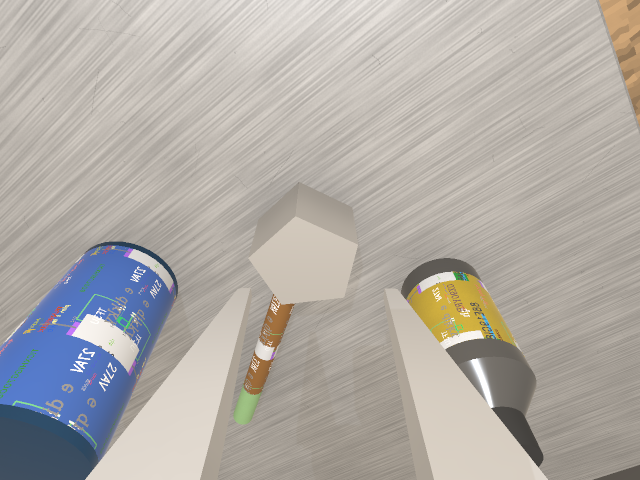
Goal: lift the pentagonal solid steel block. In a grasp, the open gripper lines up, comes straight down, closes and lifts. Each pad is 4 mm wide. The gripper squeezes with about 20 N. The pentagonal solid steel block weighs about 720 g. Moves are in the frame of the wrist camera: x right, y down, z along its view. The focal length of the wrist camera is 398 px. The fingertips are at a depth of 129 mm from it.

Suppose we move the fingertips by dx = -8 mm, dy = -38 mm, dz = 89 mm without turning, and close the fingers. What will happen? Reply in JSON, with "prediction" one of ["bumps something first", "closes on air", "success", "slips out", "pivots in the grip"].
{"prediction": "slips out"}

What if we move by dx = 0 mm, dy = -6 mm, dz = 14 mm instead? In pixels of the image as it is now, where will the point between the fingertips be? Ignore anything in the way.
(317, 270)

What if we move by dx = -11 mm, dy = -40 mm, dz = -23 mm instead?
(274, 152)
